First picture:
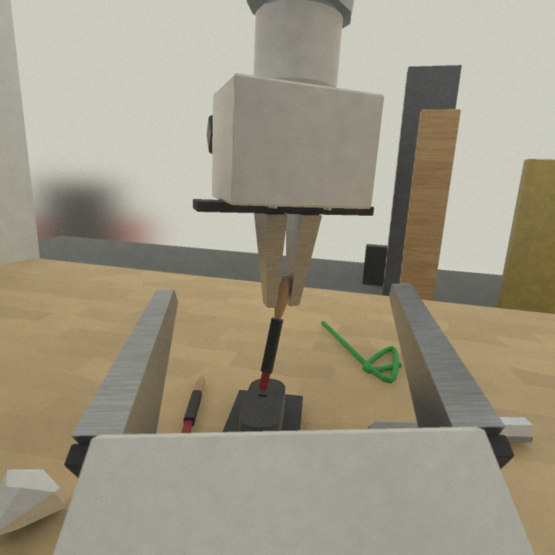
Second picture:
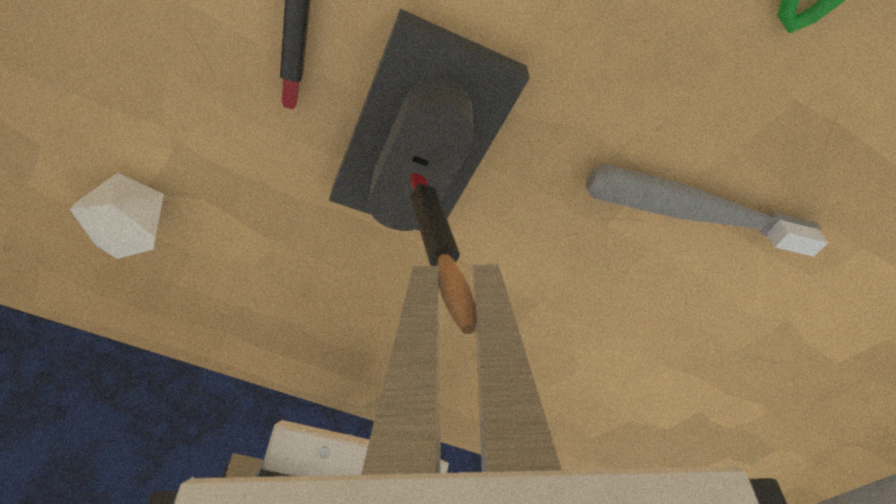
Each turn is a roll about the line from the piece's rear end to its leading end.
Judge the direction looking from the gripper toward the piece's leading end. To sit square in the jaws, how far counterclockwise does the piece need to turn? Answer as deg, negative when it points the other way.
30
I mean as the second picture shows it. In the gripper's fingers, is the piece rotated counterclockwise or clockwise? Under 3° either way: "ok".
Clockwise
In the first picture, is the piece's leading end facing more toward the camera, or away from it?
Away
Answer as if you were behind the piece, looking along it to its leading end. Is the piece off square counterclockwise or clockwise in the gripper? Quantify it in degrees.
Clockwise, 30°
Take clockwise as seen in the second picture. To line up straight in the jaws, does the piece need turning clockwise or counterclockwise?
Counterclockwise
